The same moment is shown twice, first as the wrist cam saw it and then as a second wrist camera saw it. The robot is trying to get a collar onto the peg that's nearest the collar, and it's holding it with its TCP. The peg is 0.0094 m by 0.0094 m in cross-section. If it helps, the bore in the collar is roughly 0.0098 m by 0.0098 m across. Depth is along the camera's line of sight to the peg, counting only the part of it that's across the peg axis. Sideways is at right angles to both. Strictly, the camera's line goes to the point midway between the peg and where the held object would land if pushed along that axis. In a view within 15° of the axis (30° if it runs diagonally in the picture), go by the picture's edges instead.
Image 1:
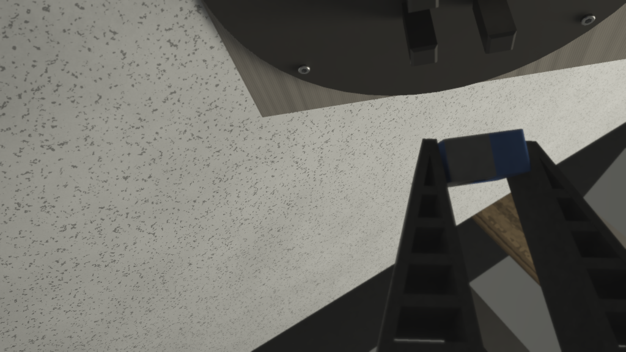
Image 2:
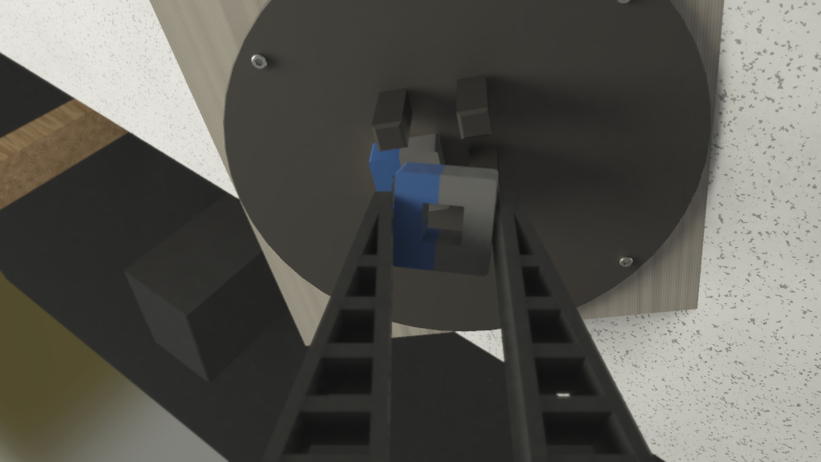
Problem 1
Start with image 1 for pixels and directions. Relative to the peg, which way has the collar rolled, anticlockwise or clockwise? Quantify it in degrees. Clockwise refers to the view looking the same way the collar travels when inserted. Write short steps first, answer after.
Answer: Across its leading end, its midline runs from (431, 146) to (506, 136)
Matched to the peg, that would run from (429, 148) to (509, 135)
So it's rolled about 12° clockwise
=> 12 degrees clockwise
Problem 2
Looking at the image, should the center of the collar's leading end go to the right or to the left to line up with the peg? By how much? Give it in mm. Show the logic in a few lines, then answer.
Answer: Leading end at (468, 141), peg at (424, 57)
Gap along the axis ≈ 38.3 mm
Pushed straight on, it lands at (447, 49)
Its miss has a component of 24.0 px to the right
Scale that way ≈ 2.97 px/mm
Offset = 24.0 / 2.97 = 8.1 mm
=> 8.1 mm left
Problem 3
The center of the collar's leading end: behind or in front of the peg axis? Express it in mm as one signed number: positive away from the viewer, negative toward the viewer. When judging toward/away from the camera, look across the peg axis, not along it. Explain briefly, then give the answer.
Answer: Image 1: leading end at (468, 141), peg at (424, 57)
Image 2: leading end at (447, 211), peg at (474, 125)
Let g be the gap along the axis, d the offset away from image 1's camera, and s the offset to the right in image 1
s ≈ 8.1 mm
In image 1 it looks 28.2 mm out along the axis: 0.76 g + 0.65 d - 0.02 s = 28.2
In image 2 it looks 21.5 mm out along the axis: 0.48 g - 0.84 d + 0.23 s = 21.5
Solving: g = 38.5 mm, d = -1.4 mm
=> -1.4
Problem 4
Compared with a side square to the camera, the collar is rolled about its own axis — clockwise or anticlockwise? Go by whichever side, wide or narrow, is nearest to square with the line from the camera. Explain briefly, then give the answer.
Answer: Across its leading end, its midline runs from (431, 146) to (506, 136)
Square to the camera, that would run from (429, 149) to (509, 133)
So it's rolled about 22° clockwise
=> clockwise
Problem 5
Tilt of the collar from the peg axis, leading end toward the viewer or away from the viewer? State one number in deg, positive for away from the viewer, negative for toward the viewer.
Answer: -22
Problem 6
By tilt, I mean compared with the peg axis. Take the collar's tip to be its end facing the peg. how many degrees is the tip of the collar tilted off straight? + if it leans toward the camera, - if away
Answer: +22°
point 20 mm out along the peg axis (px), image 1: (433, 103)
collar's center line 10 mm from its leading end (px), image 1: (474, 173)
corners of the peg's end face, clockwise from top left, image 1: (413, 52), (435, 48), (434, 62), (414, 66)
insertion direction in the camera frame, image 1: [-0.04, -0.87, 0.49]
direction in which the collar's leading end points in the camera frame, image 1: [-0.14, -0.98, 0.13]
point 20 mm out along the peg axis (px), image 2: (475, 160)
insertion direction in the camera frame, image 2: [0.07, -0.61, 0.79]
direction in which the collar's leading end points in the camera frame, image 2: [0.16, -0.28, 0.95]
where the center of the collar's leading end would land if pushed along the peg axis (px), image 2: (450, 136)
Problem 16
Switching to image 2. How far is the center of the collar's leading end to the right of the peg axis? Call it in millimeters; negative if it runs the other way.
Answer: -7.3
